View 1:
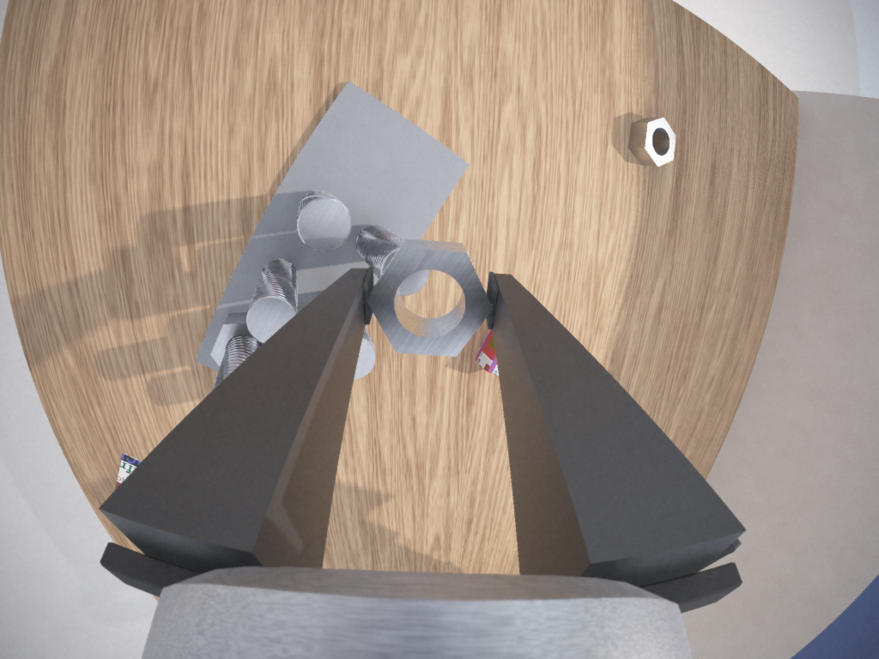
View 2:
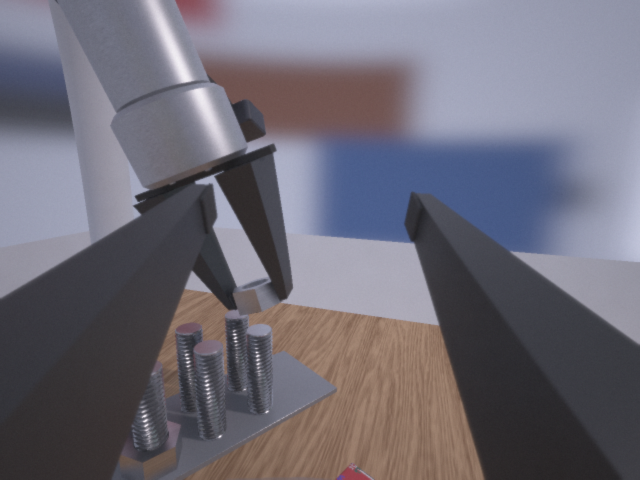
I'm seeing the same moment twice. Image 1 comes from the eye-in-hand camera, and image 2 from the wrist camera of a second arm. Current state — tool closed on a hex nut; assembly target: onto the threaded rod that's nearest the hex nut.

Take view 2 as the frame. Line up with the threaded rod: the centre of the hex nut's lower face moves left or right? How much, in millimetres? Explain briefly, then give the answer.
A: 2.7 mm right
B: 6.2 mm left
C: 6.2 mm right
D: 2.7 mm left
Leading end at (261, 305), threaded rod at (259, 329)
Gap along the axis ≈ 24.2 mm
Pushed straight on, it lands at (262, 330)
Its miss has a component of 3.1 px right
Scale that way ≈ 1.13 px/mm
Offset = 3.1 / 1.13 = 2.7 mm
Answer: D
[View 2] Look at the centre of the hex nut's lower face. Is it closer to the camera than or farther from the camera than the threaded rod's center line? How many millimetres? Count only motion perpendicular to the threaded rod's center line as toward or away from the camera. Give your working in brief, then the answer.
View 2: leading end at (261, 305), threaded rod at (259, 329)
View 1: leading end at (430, 288), threaded rod at (406, 271)
Let g be the gap along the axis, d the offset away from view 2's camera, and s the offset to the right in view 2
s ≈ 2.7 mm
In view 2 it looks 20.4 mm out along the axis: 0.89 g + 0.45 d = 20.4
In view 1 it looks 11.6 mm out along the axis: 0.35 g - 0.88 d + 0.31 s = 11.6
Solving: g = 24.2 mm, d = -2.6 mm
Answer: 2.6 mm closer
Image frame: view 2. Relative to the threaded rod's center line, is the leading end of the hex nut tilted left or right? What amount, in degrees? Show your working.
Leading end at (261, 305)
20 mm back along its center line: (255, 284)
If it were straight, that would be at (261, 284)
The difference has a component of 6.5 px left
At about 1.16 px/mm, that's 6.5 / 1.16 = 5.6 mm
Its rear end leans asin(5.6 / 20) = 16° that way, so its leading end points right
Answer: 16° right
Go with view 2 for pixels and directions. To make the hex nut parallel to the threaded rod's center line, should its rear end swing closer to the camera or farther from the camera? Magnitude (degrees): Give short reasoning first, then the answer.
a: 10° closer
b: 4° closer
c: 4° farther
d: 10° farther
If it were straight, the hex nut would be seen about 67° from end-on
It's seen about 77° from end-on
Its rear end leans 77 - 67 = 10° farther from the camera, so its leading end points closer to the camera
Answer: a
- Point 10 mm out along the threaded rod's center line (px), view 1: (412, 277)
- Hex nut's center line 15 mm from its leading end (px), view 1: (429, 300)
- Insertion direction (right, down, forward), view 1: [-0.33, -0.37, 0.87]
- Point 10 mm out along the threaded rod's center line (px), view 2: (259, 319)
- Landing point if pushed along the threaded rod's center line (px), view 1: (413, 273)
